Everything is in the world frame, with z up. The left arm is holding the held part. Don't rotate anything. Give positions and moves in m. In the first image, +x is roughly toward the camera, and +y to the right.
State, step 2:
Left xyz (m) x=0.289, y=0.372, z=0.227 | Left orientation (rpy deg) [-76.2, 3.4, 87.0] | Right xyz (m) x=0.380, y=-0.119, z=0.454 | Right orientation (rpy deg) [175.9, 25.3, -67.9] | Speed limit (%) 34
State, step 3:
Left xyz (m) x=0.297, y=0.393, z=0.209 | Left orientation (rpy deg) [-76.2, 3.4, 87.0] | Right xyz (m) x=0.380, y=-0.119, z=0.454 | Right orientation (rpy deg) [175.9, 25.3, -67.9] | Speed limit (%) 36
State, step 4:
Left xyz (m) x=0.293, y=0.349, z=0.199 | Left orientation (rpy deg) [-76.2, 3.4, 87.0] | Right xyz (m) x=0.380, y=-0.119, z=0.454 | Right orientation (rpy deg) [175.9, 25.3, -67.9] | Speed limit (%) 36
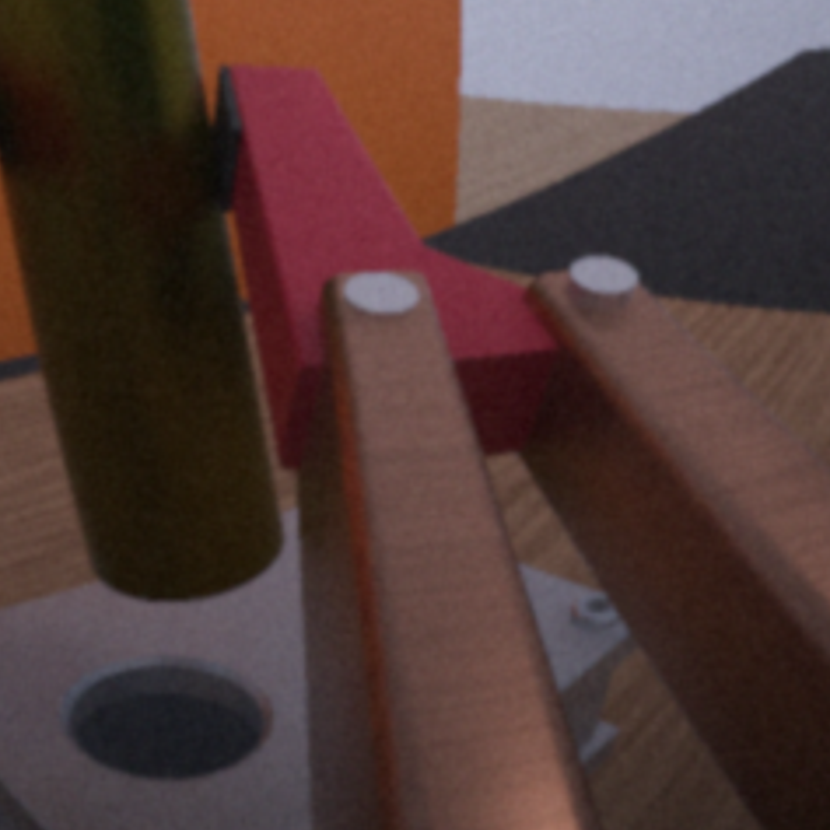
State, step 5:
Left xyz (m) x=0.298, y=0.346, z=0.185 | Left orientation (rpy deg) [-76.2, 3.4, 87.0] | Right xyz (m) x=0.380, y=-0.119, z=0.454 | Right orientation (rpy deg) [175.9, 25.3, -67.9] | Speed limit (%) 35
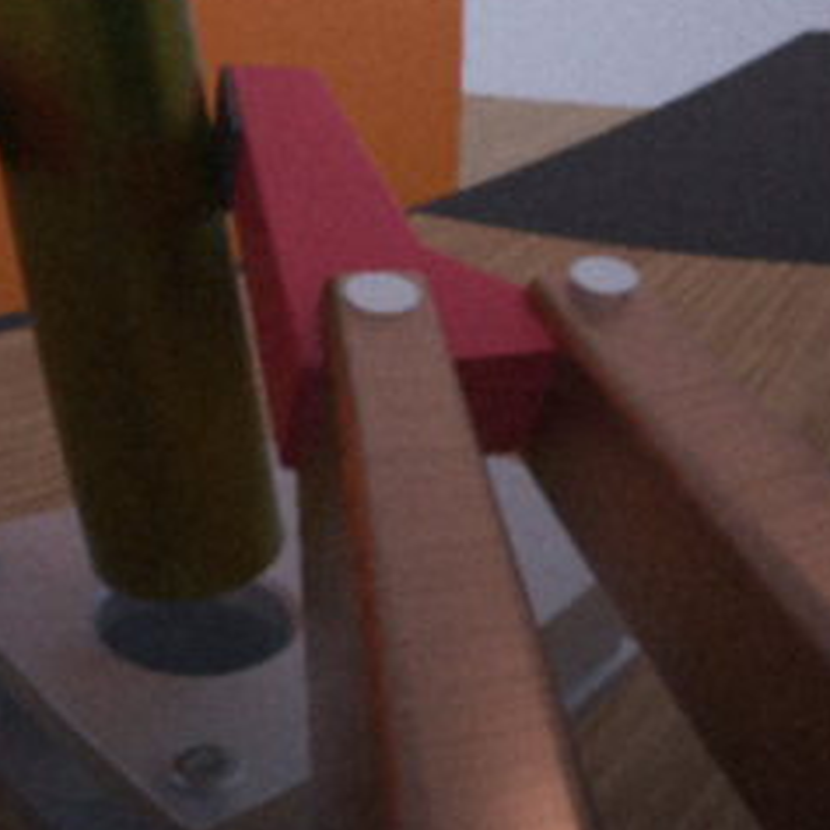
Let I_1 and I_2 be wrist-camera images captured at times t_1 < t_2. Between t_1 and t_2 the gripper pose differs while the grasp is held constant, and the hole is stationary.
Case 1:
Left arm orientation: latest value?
[-76.2, 3.4, 87.0]
